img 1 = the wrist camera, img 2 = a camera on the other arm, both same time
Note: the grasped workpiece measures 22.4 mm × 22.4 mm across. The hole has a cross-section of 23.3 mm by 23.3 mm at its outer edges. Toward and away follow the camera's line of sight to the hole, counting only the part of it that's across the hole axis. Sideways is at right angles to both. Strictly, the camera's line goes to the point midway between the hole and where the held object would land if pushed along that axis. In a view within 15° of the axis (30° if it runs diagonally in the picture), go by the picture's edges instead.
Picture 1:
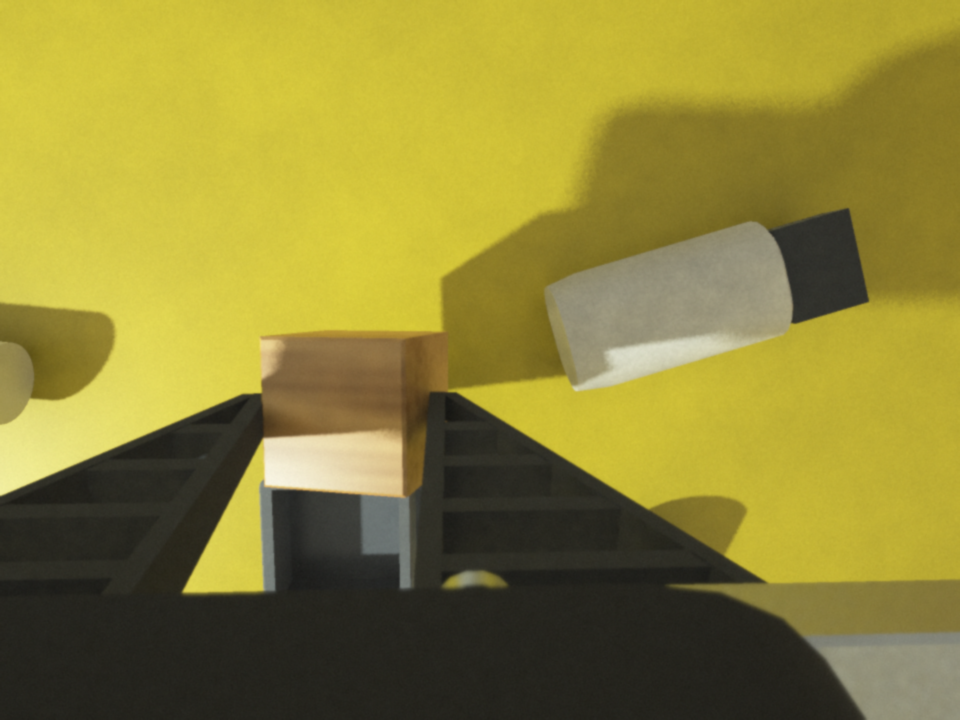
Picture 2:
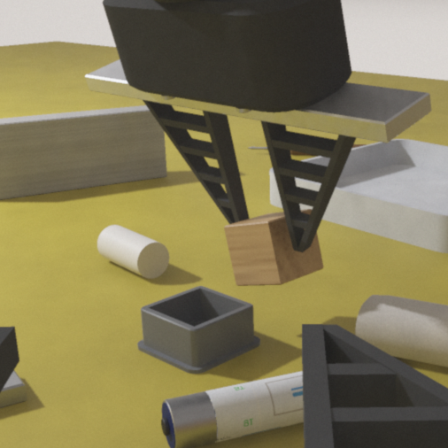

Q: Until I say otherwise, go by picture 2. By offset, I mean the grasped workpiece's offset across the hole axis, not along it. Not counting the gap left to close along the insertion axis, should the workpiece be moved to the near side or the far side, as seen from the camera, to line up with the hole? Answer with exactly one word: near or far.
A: near

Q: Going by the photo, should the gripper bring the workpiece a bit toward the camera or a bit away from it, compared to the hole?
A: A bit toward the camera, 13 mm.

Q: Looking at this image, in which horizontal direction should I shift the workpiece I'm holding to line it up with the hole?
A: To the left.

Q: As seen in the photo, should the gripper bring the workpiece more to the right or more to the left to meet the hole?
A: It should bring it more to the left.

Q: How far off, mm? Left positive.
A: -29 mm

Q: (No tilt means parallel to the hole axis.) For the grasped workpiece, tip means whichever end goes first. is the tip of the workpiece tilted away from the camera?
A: no

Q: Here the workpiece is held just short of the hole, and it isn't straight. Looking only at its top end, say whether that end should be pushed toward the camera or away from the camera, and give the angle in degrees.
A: Toward the camera, 12°

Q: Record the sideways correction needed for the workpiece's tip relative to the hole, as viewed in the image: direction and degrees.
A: Left, 10°
